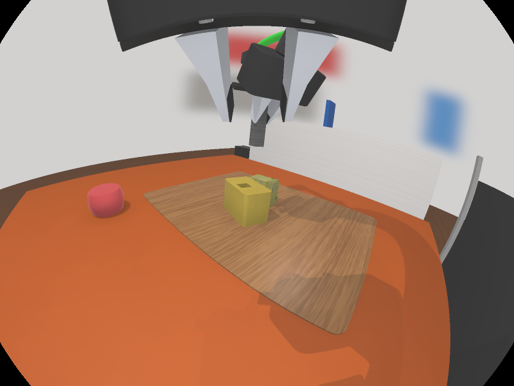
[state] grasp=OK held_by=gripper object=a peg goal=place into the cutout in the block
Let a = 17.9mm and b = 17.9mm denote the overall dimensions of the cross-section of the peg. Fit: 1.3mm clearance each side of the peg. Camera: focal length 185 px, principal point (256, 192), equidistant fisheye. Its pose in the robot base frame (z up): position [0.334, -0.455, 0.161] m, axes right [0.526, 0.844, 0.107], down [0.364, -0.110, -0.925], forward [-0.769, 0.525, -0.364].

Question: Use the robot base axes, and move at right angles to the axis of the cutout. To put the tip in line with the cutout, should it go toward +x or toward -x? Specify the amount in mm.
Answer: Can't tell exactly from this view: somewhere between 5.0 mm -x and 8.0 mm +x. I'd look again from closer, or from another side.
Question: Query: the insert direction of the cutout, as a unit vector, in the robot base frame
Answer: [0.00, 0.00, -1.00]
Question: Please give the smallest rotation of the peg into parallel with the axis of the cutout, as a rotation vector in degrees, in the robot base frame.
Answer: [1, 2, 0]
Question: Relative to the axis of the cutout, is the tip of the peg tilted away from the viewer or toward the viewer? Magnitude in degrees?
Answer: toward, 2 deg
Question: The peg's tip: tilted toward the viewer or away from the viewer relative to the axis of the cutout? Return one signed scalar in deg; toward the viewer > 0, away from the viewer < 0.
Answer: 2
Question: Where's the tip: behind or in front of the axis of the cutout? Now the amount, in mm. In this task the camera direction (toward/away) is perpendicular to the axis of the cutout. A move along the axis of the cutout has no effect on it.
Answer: Unclear from this view: probably between 8.0 mm in front and 14.0 mm behind. I'd look again from closer, or from another side.
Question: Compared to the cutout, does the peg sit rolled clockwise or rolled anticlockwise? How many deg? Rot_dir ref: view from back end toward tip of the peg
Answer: Unclear from this view: probably between 14 deg clockwise and 29 deg anticlockwise. A closer look or another angle would help.
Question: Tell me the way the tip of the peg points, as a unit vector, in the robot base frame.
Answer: [0.03, -0.02, -1.00]
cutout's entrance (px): (244, 185)
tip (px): (256, 146)
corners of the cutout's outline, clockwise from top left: (236, 183), (246, 182), (252, 186), (241, 187)
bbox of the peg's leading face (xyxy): [248, 145, 263, 146]
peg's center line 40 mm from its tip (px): (258, 122)
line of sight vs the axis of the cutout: 71 deg
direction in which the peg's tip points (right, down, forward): [-0.10, 0.94, 0.33]
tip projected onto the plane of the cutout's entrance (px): (252, 184)
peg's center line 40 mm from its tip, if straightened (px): (258, 122)
